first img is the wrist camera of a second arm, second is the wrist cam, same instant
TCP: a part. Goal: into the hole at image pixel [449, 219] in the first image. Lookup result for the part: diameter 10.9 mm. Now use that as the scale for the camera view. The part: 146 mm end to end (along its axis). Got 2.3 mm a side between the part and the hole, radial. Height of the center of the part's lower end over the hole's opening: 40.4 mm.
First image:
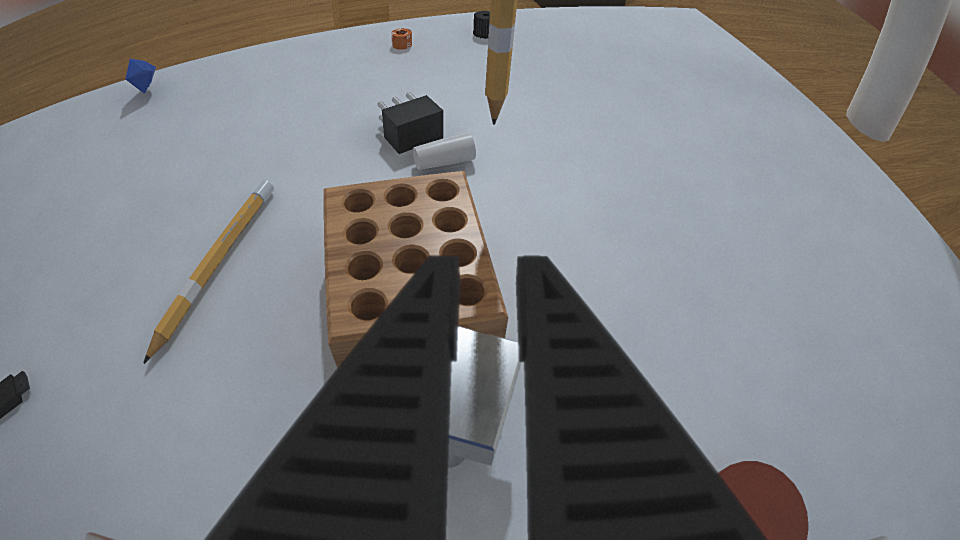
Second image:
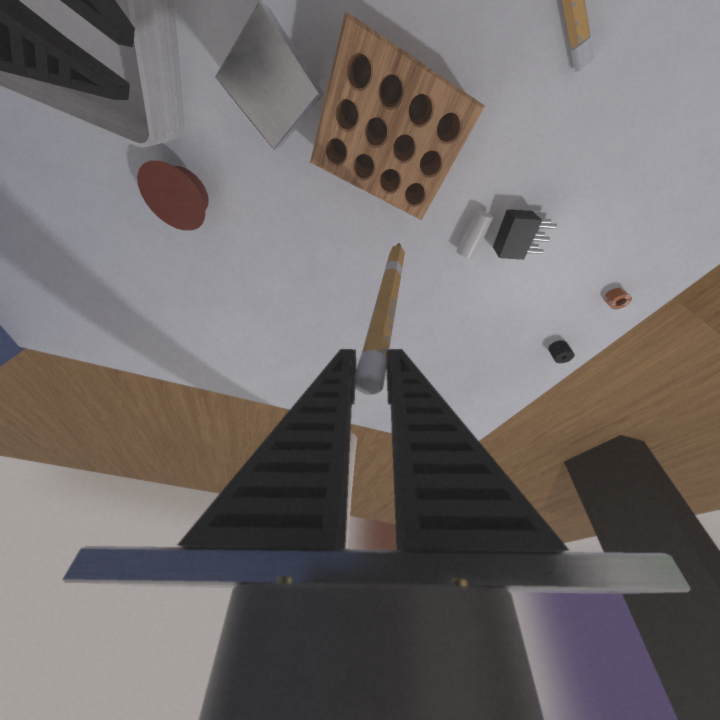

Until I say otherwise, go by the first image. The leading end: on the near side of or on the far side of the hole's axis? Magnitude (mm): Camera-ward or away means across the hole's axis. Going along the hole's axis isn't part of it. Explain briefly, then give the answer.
The first image: leading end at (493, 124), hole at (449, 219)
The second image: leading end at (399, 243), hole at (389, 181)
Let g be the gap along the axis, d the offset away from the first image's camera, and s the offset to the right in the first image
s ≈ 19.5 mm
In the first image it looks 46.4 mm out along the axis: 0.7 g + 0.71 d - 0.04 s = 46.4
In the second image it looks 9.7 mm across the axis (right is positive): 0.81 d - 0.59 s = 9.7
Solving: g = 40.8 mm, d = 26.2 mm
Answer: far side, 26.2 mm
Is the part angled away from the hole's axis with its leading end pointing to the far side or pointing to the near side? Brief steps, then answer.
Leading end at (493, 124)
50 mm back along its center line: (501, 36)
If it were straight, that would be at (501, 30)
The difference has a component of 5.4 px to the near side
At about 0.97 px/mm, that's 5.4 / 0.97 = 5.6 mm
Its back end leans asin(5.6 / 50) = 6° that way, so its leading end points to the far side
Answer: far side
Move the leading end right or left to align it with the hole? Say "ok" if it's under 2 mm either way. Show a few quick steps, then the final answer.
Leading end at (493, 124), hole at (449, 219)
Gap along the axis ≈ 40.4 mm
Pushed straight in, it lands at (489, 185)
Its miss has a component of 37.8 px right
Scale that way ≈ 1.94 px/mm
Offset = 37.8 / 1.94 = 19.5 mm
Answer: left
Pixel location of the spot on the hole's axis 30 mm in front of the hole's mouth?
(450, 173)
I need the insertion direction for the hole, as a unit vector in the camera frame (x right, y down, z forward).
[-0.05, 0.63, 0.77]
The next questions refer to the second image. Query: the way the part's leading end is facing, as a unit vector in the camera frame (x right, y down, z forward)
[0.16, -0.65, 0.74]
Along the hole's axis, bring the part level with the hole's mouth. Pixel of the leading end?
(398, 223)
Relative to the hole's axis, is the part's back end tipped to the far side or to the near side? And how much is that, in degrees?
near side, 4 degrees
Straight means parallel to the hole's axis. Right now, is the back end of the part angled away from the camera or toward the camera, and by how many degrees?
Toward the camera, 4 degrees
